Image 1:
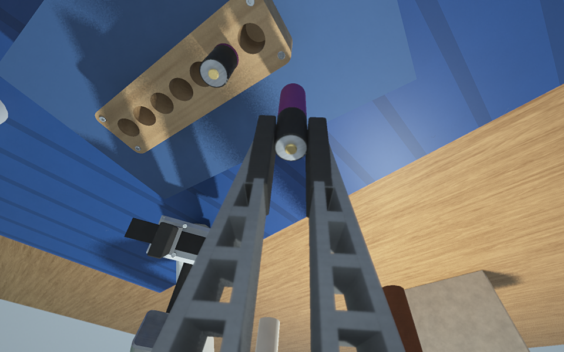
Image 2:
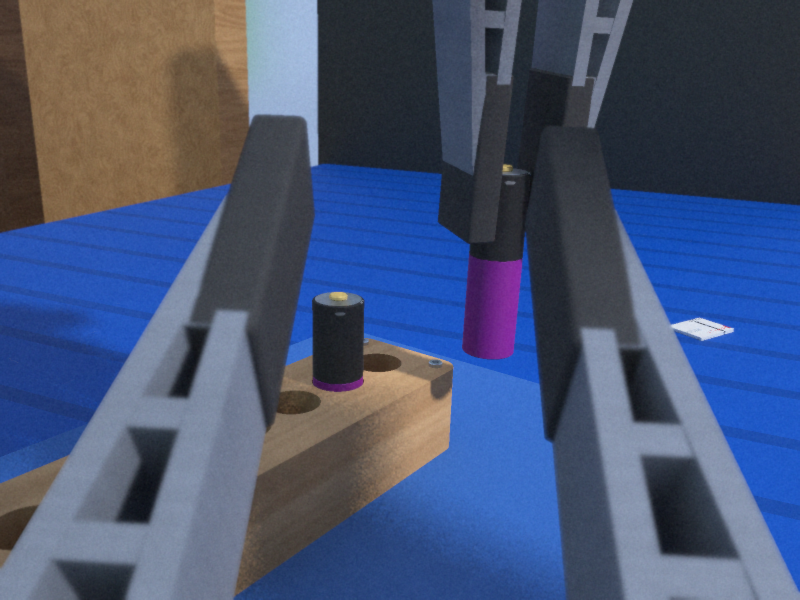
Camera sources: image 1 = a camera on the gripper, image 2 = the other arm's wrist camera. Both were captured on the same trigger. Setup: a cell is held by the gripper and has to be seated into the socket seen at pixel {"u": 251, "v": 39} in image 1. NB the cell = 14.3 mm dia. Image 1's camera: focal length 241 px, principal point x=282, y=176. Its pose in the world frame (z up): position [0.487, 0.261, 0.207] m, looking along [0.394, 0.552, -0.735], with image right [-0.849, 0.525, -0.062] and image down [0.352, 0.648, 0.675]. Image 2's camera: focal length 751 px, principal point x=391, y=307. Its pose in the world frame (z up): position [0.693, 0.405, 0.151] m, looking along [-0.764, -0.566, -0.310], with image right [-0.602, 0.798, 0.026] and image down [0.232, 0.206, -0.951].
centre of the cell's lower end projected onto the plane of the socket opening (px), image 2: x=485, y=386
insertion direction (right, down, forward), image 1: [0.06, -0.68, 0.73]
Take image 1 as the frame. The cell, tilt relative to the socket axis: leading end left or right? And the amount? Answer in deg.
1 deg left
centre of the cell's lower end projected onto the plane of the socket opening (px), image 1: x=293, y=87
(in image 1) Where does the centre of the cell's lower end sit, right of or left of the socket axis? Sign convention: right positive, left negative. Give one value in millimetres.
29.4
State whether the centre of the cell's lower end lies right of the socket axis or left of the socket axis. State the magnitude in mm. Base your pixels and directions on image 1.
29.4 mm right
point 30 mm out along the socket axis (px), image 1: x=240, y=56
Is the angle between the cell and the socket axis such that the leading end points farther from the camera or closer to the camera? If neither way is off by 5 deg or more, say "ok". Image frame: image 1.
ok
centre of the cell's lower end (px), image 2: x=487, y=350
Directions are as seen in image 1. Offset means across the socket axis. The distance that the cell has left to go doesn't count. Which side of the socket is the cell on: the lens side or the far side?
the far side
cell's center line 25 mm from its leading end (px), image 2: x=495, y=264
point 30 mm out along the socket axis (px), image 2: x=379, y=266
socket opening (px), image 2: x=377, y=362
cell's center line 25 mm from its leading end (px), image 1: x=292, y=117
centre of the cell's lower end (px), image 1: x=292, y=95
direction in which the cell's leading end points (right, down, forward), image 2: [-0.04, 0.95, 0.31]
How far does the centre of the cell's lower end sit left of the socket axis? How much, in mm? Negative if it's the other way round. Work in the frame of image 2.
-31.8
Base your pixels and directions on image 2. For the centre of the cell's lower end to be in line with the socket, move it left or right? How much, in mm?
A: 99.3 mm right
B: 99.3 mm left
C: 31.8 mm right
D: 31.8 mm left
D
